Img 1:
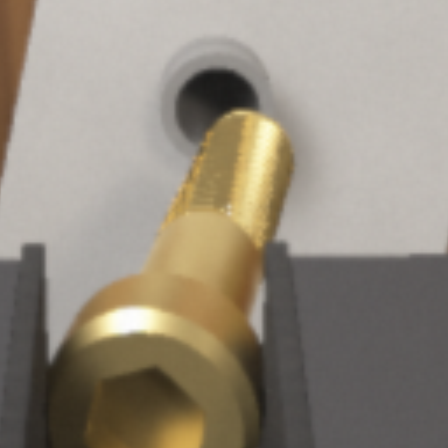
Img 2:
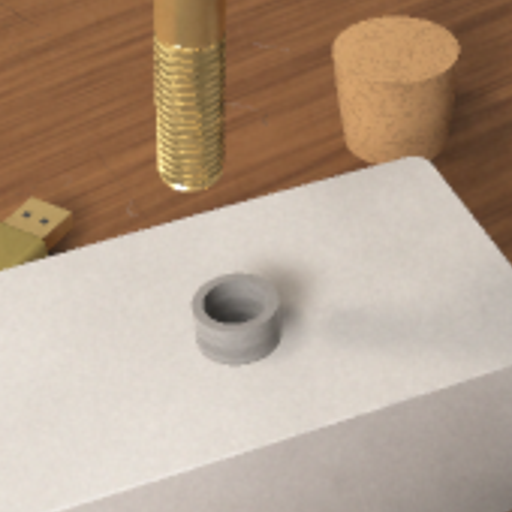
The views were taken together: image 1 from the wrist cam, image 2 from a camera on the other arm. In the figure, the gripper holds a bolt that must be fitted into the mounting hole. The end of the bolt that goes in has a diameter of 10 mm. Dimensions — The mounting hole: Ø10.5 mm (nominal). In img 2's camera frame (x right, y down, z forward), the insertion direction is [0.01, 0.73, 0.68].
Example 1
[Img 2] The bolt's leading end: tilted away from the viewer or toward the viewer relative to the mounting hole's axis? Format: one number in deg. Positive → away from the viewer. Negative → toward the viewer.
10
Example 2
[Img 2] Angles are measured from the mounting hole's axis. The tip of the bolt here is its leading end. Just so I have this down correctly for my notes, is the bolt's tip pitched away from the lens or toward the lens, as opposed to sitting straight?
Away
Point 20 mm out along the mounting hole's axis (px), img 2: (224, 203)
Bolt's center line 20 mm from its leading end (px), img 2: (190, 68)
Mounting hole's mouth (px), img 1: (217, 109)
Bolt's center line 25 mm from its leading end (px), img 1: (211, 254)
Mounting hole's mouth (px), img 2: (235, 301)
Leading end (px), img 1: (248, 156)
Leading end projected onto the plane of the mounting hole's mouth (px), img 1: (234, 77)
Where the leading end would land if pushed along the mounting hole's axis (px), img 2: (207, 304)
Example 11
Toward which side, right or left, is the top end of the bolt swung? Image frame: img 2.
right
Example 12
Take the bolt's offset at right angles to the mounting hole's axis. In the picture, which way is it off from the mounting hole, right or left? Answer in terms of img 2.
left
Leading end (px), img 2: (190, 168)
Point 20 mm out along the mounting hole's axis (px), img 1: (225, 168)
